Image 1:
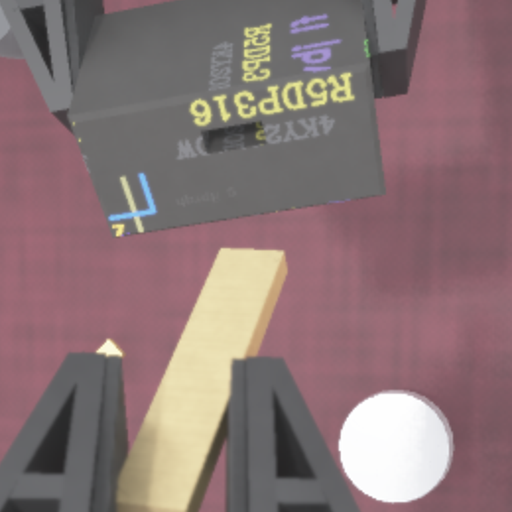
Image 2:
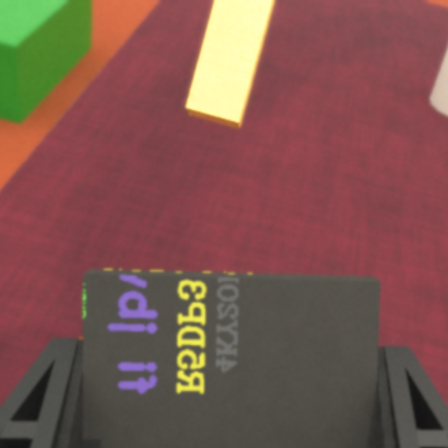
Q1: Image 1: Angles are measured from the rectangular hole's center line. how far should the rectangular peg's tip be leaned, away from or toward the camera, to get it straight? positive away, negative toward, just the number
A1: +4°
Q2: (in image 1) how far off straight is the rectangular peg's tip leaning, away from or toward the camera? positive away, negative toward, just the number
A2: -4°
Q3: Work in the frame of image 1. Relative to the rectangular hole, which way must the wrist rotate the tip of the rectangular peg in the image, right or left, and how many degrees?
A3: Left, 14 degrees
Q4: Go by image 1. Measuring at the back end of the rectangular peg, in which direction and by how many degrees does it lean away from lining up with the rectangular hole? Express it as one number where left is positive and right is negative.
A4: +14°
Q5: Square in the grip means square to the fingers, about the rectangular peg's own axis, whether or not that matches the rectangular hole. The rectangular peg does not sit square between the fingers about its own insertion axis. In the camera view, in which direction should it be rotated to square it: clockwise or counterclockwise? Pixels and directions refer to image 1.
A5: Clockwise
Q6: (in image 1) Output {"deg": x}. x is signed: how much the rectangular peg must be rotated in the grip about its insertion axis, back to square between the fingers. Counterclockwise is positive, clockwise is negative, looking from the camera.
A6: {"deg": -13}
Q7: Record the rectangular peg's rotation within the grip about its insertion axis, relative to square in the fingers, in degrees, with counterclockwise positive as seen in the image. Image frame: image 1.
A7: +13°
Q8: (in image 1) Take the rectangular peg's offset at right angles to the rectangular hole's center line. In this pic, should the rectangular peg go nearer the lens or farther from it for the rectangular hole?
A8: Nearer
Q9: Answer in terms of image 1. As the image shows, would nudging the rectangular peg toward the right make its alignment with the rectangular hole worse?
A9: Yes
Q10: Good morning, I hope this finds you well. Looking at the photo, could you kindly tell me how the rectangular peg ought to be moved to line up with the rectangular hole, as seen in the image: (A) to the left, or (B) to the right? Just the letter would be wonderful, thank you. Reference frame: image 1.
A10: A
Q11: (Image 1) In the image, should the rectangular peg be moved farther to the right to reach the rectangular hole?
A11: No
